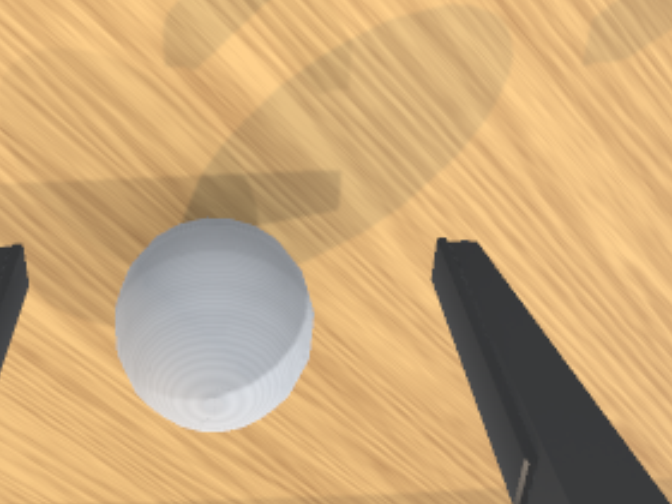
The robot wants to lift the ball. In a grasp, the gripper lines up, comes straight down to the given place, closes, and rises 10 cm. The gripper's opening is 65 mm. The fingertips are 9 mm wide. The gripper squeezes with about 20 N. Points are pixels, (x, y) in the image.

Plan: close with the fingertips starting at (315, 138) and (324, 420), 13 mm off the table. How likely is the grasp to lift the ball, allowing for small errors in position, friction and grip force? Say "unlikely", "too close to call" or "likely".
unlikely
